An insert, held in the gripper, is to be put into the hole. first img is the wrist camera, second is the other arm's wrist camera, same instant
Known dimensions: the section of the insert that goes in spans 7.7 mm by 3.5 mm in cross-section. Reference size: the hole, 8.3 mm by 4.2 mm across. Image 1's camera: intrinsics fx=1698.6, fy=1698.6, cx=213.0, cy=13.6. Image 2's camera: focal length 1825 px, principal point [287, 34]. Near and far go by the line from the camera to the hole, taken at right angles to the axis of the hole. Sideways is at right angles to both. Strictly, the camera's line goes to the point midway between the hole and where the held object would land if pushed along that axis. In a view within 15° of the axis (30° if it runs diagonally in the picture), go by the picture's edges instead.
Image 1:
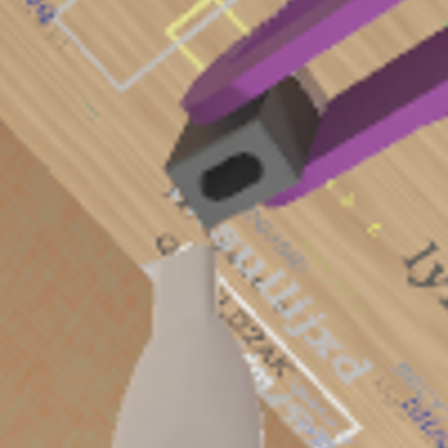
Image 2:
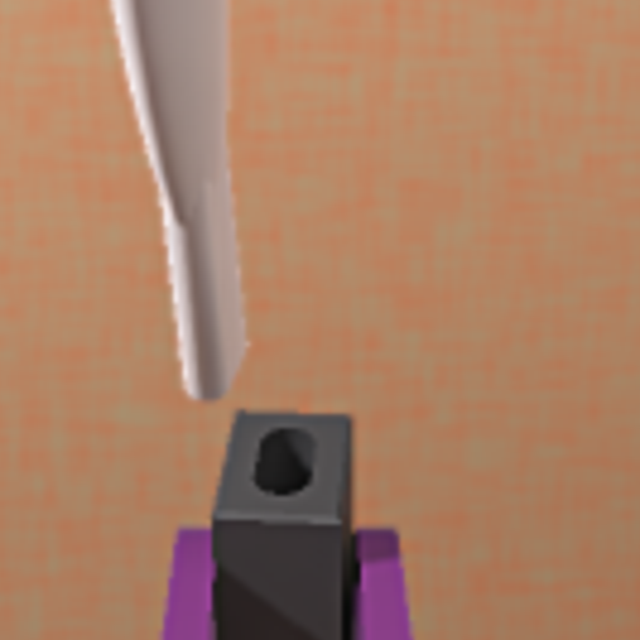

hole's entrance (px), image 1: [230, 177]
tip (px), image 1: [186, 262]
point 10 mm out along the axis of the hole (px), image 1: [214, 216]
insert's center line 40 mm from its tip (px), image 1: [185, 427]
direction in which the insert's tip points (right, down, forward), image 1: [-0.01, -0.25, 0.97]
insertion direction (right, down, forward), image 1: [0.19, -0.34, 0.92]
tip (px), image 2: [216, 368]
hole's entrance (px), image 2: [285, 460]
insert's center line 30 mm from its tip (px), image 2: [181, 56]
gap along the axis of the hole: 1 mm
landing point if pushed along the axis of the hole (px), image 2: [217, 378]
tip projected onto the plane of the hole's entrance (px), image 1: [188, 259]
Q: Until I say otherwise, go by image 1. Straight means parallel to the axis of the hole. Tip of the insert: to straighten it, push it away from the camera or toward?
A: Toward
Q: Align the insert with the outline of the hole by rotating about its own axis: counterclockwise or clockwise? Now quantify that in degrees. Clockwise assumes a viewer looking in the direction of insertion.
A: counterclockwise, 11°
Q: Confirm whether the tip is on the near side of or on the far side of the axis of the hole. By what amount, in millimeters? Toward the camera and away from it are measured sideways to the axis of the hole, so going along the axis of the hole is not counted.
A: far side, 12 mm
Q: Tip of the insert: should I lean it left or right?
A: Right.
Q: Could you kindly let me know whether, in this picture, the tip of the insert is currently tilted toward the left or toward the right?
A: The tip is tilted toward the left.
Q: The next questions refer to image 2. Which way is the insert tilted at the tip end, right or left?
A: Right
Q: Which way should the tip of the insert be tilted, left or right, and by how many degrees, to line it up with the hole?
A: Left, 3 degrees
